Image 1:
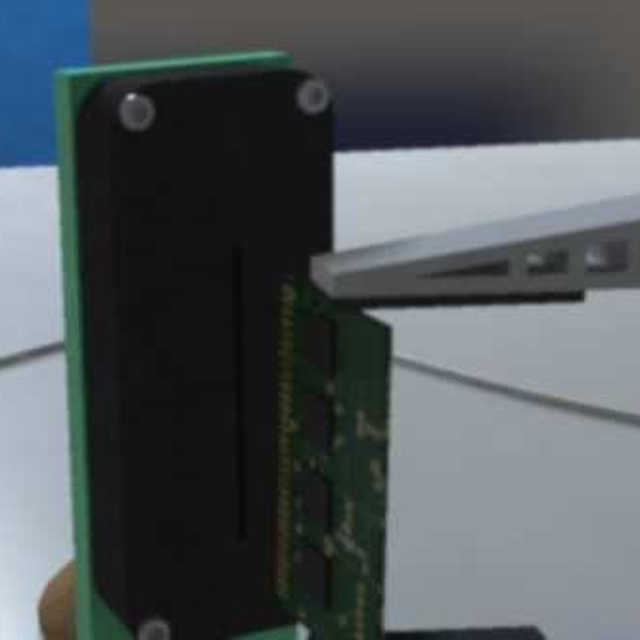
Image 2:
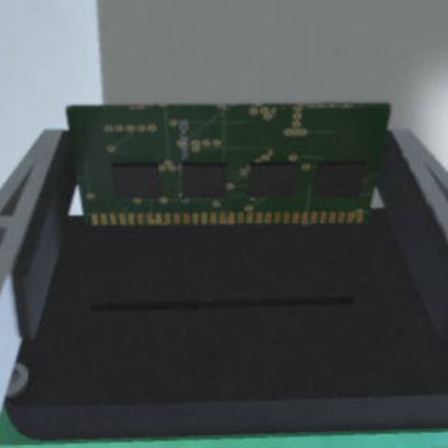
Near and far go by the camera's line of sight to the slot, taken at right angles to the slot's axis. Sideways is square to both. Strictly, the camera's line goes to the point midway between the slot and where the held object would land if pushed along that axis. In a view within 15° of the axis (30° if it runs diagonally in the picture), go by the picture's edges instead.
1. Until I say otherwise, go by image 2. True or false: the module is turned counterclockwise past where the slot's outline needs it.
False
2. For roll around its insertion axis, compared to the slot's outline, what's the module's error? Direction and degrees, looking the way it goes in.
Clockwise 2°
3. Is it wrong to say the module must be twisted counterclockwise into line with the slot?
No
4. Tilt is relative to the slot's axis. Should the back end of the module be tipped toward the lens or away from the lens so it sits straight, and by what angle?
Toward the lens, 3°
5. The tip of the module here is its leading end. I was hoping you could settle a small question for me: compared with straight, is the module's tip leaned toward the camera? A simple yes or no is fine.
Yes
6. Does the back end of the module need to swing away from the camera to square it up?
No
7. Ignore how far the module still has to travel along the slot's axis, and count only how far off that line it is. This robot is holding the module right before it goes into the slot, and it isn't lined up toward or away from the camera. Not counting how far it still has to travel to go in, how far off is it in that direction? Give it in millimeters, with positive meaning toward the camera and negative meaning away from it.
-4.9 mm
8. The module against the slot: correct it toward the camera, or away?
toward the camera
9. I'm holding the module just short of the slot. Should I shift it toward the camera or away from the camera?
I should shift it toward the camera.
